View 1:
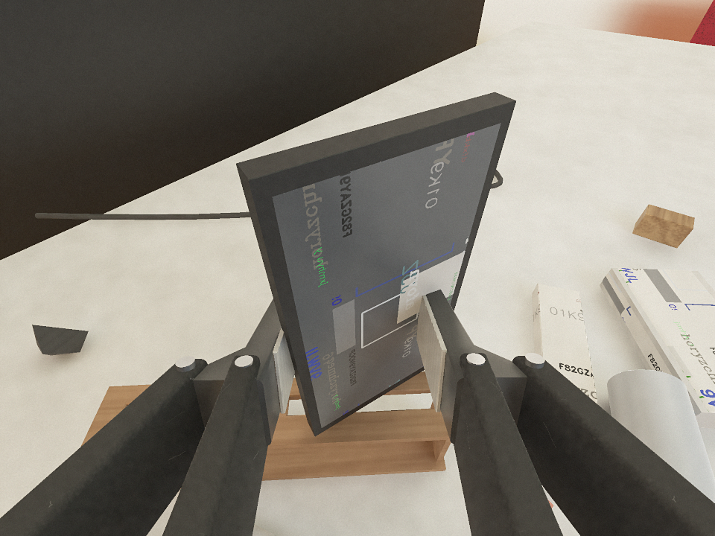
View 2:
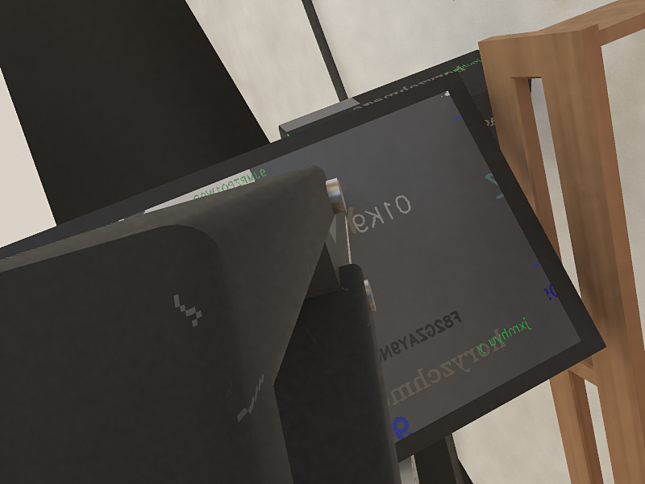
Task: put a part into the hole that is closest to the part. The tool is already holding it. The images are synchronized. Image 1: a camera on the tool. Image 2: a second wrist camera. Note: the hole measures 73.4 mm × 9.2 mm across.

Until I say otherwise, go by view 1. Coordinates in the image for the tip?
(377, 389)
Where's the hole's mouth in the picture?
(362, 401)
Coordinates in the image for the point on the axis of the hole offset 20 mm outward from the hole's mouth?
(362, 382)
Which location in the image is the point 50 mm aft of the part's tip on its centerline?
(381, 330)
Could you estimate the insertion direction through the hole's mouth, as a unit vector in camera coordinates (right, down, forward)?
[0.01, 0.70, 0.71]
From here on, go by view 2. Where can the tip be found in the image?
(522, 208)
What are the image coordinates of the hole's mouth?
(554, 232)
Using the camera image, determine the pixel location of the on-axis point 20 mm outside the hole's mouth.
(484, 265)
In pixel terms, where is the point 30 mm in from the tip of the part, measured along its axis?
(413, 258)
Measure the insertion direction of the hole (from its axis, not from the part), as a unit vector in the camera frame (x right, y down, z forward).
[0.89, -0.39, 0.24]
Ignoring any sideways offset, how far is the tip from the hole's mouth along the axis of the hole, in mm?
5 mm
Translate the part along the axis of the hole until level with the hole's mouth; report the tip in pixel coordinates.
(538, 200)
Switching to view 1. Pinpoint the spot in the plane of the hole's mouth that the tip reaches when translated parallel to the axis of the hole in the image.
(377, 394)
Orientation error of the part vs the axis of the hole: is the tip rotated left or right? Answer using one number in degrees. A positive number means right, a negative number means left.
0
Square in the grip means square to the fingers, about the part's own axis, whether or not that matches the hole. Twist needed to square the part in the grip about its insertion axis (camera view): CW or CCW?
CW
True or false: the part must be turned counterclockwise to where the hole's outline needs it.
False
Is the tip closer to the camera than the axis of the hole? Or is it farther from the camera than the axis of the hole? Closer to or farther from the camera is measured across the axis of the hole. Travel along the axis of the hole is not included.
farther
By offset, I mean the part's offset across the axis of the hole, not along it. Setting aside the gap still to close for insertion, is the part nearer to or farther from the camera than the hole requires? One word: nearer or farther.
farther
